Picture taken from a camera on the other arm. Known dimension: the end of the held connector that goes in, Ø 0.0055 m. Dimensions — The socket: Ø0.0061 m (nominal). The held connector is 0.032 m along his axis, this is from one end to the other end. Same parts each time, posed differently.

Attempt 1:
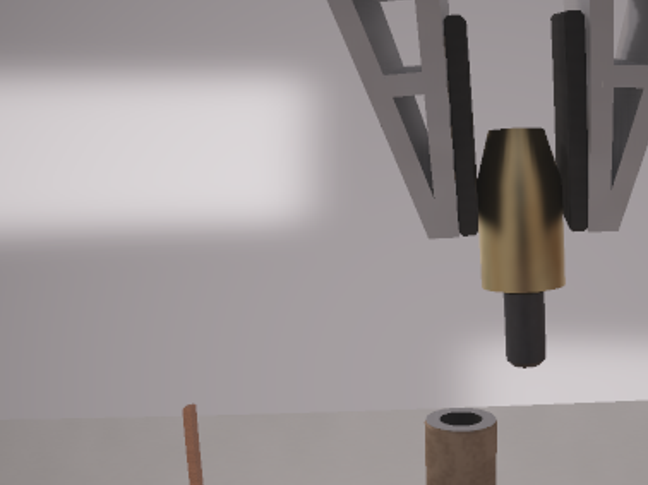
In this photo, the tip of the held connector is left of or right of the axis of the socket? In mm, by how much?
9 mm right
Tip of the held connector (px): (526, 363)

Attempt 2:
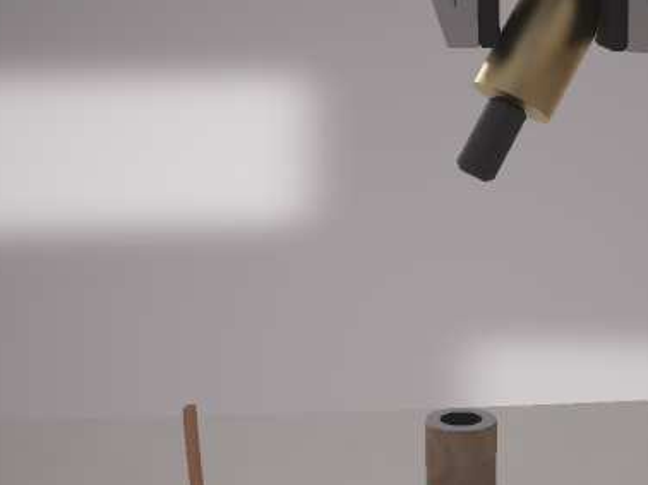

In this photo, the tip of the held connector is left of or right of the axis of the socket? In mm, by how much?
2 mm right
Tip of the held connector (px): (472, 175)

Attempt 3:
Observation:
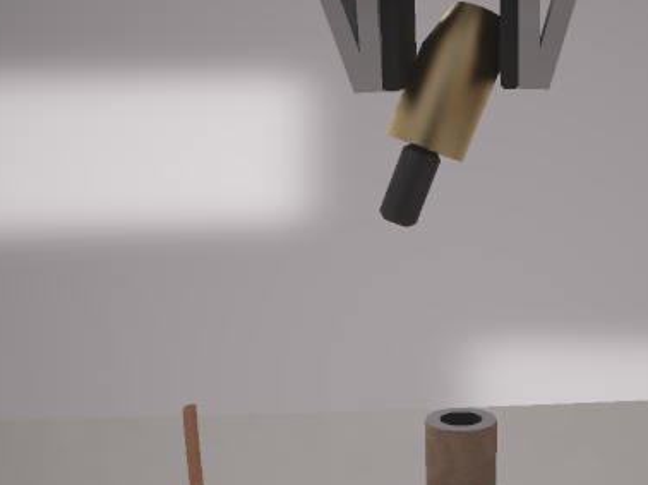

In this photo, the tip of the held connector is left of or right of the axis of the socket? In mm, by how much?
9 mm left
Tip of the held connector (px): (395, 222)

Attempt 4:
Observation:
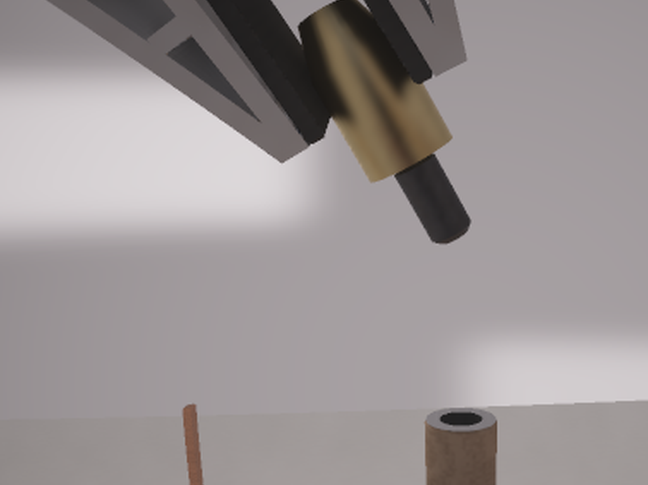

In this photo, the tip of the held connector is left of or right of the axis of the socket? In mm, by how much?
1 mm left
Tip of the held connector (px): (454, 236)

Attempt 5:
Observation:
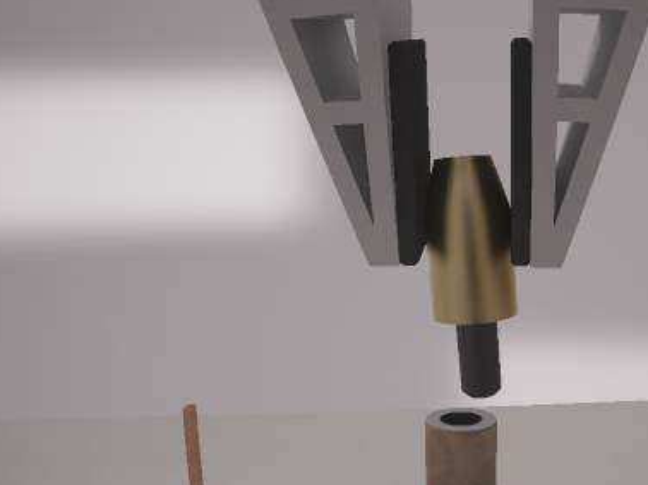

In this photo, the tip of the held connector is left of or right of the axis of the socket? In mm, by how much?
3 mm right
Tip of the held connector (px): (482, 393)

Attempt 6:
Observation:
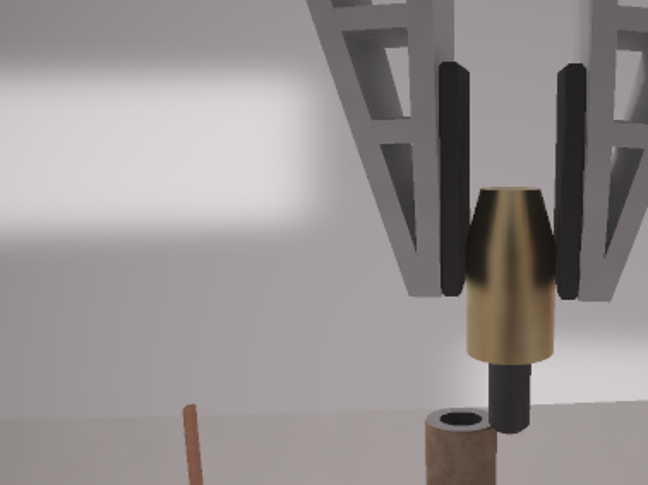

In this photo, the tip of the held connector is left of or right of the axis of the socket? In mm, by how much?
7 mm right
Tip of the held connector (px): (509, 428)

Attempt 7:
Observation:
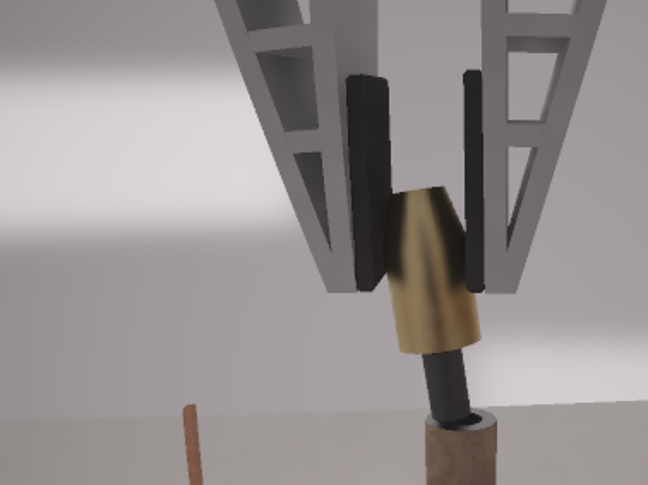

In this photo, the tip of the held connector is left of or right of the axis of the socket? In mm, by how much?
1 mm left
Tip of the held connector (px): (452, 419)

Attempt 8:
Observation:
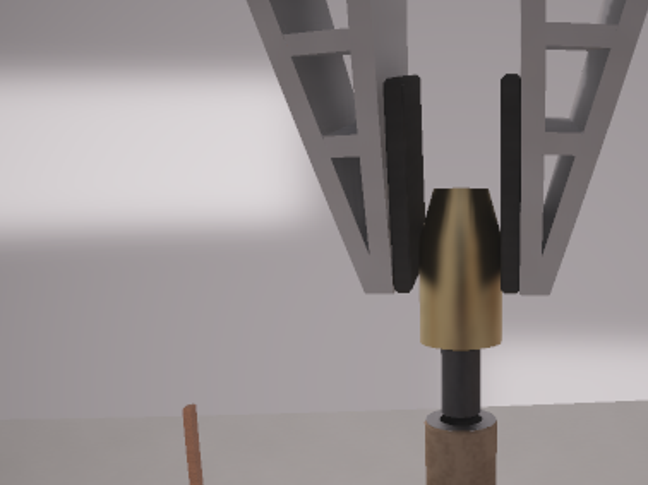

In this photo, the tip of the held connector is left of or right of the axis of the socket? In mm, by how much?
0 mm
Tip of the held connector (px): (461, 416)
